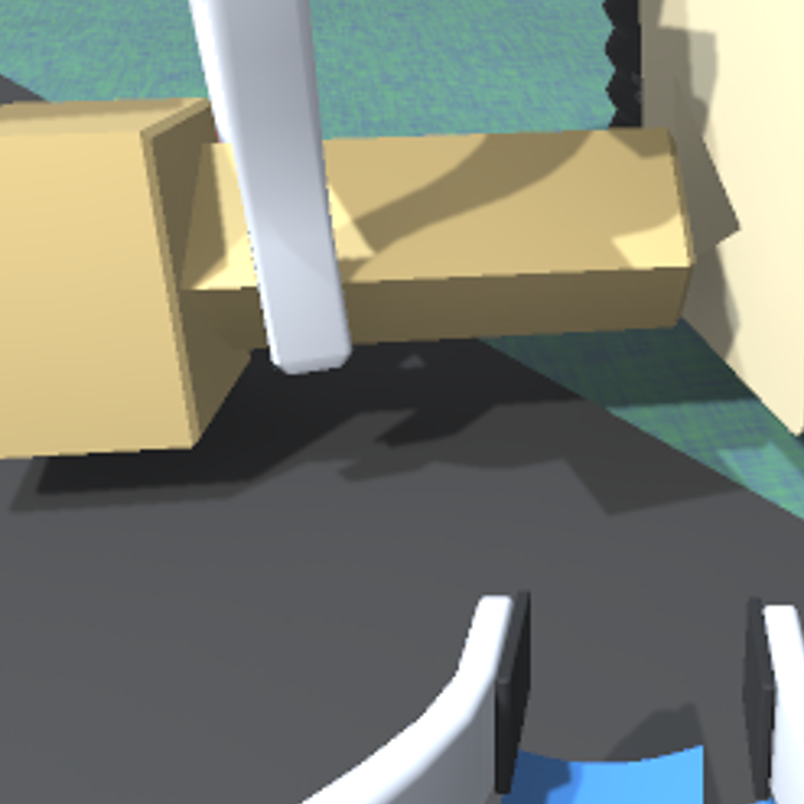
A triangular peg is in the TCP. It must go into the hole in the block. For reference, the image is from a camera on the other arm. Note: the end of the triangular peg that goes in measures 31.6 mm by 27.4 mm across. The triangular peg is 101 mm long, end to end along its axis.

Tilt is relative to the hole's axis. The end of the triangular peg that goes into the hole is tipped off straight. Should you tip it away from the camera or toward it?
away

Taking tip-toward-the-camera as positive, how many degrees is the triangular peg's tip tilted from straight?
13 degrees

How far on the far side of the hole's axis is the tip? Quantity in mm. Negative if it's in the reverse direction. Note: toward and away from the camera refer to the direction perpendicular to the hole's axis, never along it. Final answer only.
-6

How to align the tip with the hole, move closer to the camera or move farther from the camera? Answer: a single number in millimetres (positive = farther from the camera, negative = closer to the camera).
6

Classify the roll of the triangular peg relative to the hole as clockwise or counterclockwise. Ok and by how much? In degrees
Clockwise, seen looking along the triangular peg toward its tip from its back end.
9° counterclockwise

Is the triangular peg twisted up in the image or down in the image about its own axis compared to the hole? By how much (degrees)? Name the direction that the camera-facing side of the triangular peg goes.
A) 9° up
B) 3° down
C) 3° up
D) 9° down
A

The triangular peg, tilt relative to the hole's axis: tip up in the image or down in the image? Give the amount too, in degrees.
5° down

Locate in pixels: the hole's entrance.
(696, 190)

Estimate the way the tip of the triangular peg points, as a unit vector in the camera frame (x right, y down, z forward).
[0.99, -0.07, 0.12]

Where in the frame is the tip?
(684, 240)

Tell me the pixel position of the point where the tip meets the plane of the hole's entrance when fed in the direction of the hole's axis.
(714, 236)

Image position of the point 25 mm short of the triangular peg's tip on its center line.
(518, 248)

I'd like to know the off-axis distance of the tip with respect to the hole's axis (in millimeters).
9
